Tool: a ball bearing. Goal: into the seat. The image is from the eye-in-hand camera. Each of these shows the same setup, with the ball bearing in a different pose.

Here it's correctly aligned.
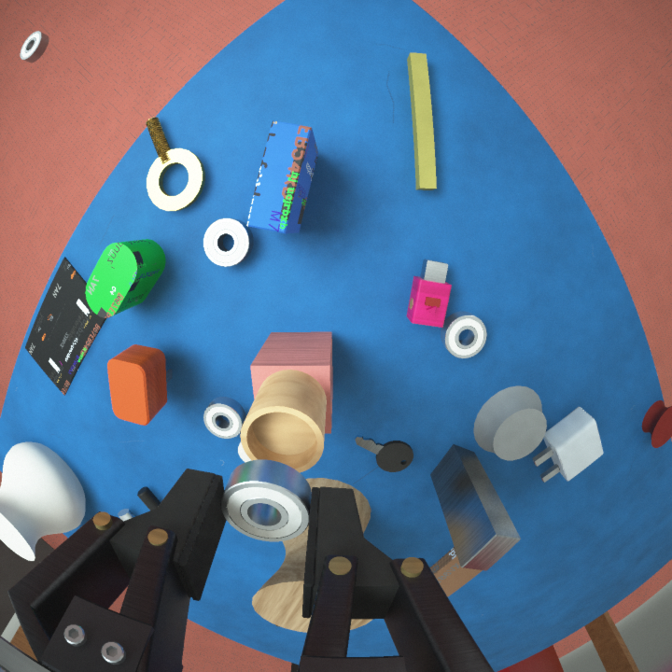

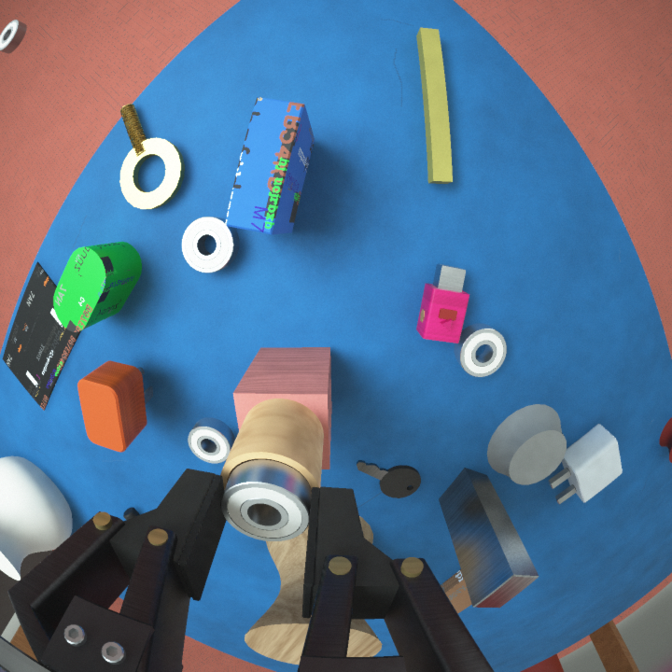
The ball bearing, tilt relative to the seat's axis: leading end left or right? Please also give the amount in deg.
0 degrees

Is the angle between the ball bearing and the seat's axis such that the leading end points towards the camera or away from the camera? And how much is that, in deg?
0 degrees

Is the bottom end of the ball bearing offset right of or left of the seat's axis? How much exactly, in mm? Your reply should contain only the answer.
0 mm
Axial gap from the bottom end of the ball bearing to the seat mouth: 0 mm

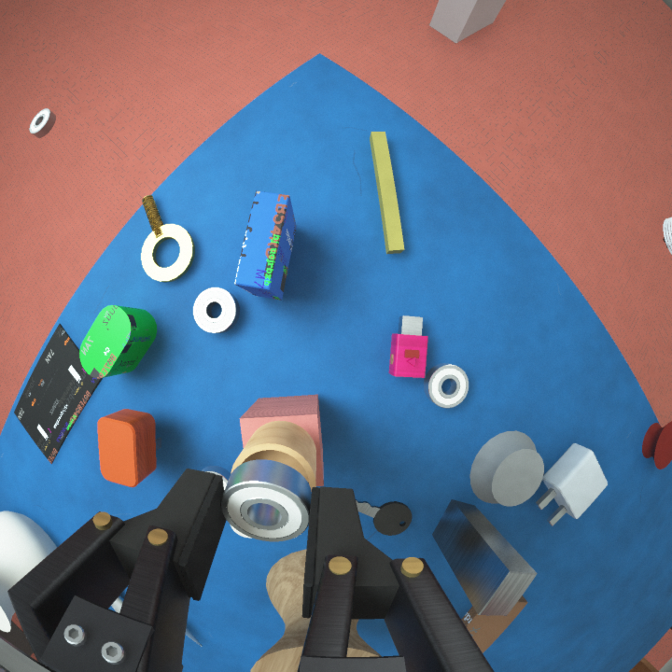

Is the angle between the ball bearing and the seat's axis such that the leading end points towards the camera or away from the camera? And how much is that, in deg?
17 degrees towards
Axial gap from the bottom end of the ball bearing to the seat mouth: 18 mm
